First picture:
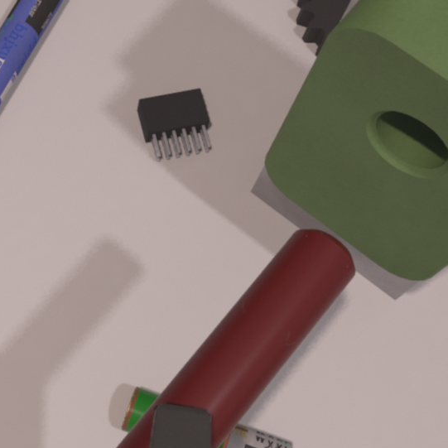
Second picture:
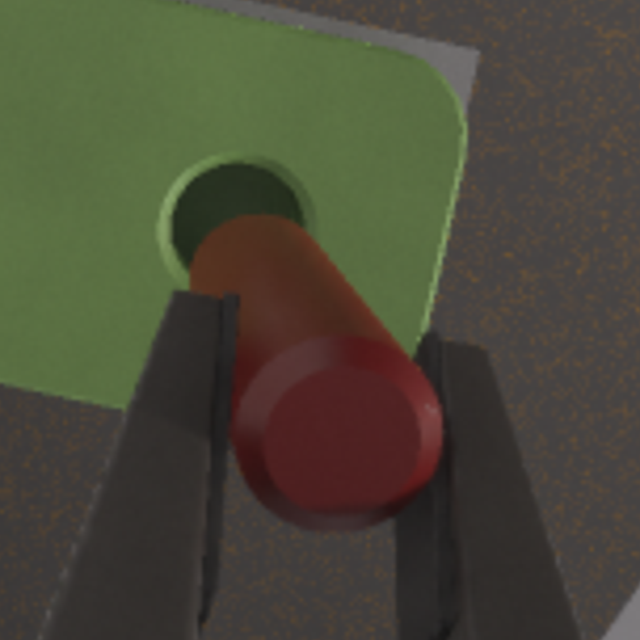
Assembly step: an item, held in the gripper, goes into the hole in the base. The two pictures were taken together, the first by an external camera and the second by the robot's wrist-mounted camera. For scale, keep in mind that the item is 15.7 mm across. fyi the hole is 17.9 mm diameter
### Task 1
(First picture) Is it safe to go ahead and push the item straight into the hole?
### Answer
Not yet. Shift the item 1 mm to the left. Then push it straight in.
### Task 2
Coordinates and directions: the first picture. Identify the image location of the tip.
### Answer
(328, 248)
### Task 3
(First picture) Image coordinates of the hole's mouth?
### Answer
(407, 145)
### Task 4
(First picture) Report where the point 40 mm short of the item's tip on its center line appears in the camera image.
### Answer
(217, 385)
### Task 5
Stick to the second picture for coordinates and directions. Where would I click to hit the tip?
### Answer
(257, 279)
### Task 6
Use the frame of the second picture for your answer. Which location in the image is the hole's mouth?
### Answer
(238, 231)
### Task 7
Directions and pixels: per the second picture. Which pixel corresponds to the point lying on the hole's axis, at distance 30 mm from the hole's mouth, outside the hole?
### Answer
(258, 269)
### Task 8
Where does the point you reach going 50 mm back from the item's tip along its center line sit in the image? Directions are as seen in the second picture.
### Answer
(310, 380)
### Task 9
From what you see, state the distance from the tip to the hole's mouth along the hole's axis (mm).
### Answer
32 mm
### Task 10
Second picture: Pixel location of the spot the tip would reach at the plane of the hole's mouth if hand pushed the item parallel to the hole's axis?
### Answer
(236, 237)
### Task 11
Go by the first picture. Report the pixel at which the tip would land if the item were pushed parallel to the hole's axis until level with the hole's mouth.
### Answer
(410, 147)
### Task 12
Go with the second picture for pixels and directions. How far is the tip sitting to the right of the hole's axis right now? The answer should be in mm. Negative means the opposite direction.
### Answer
0
